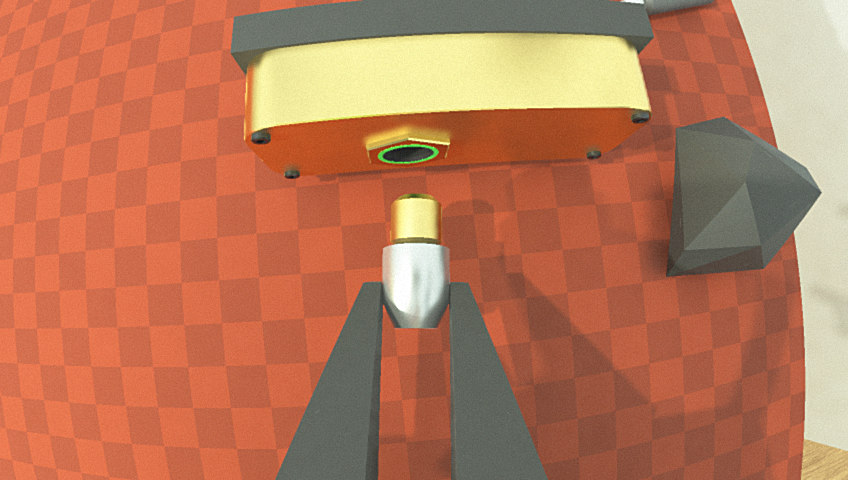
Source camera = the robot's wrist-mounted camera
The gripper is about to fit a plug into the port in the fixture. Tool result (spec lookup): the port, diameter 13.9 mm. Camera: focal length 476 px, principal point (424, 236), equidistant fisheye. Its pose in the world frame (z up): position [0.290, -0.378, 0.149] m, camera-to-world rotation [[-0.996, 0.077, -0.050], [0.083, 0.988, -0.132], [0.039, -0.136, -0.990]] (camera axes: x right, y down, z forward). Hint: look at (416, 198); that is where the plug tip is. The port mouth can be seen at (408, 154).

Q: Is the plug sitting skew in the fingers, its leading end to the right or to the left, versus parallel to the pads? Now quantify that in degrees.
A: 0°
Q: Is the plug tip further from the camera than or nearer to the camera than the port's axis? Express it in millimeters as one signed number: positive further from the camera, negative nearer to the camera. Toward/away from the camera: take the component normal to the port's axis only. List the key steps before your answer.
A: Leading end at (416, 198), port at (408, 154)
Gap along the axis ≈ 11.8 mm
Pushed straight in, it lands at (413, 156)
Its miss has a component of 2.5 px further from the camera
Scale that way ≈ 1.1 px/mm
Offset = 2.5 / 1.1 = 2.3 mm
Answer: 2.3
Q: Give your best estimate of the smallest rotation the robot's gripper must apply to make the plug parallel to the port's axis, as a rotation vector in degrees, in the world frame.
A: [-4, 0, 5]
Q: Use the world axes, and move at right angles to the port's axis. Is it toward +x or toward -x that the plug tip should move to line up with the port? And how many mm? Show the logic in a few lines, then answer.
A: Move to the right ≈ -1.3 mm, along [-1.00, 0.00, 0.04]
Move further from the camera ≈ -2.3 mm, along [-0.04, 0.00, -1.00]
x: -1.3 × -1.0 + -2.3 × -0.04 = 1.4 mm
Answer: 1.4 mm +x
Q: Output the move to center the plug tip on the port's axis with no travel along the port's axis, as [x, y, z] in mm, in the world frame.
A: [1.3, 0.0, 2.3]
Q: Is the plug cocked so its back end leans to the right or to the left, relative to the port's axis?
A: Left
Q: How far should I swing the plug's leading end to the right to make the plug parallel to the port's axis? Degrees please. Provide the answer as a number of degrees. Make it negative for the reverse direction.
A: -5
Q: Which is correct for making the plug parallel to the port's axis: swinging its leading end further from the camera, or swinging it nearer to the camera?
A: Nearer
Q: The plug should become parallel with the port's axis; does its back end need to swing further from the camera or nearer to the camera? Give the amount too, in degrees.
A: 5° further
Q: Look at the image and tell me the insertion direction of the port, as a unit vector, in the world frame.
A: [0.00, -1.00, 0.00]
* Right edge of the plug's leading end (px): (434, 198)
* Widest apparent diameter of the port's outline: 52 px
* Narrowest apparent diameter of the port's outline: 16 px
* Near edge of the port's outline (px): (407, 146)
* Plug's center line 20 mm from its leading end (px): (416, 272)
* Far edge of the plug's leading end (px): (416, 203)
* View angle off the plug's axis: 73°
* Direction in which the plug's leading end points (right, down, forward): [0.00, -0.98, 0.21]
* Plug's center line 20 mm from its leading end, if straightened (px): (422, 273)
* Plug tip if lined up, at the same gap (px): (411, 197)
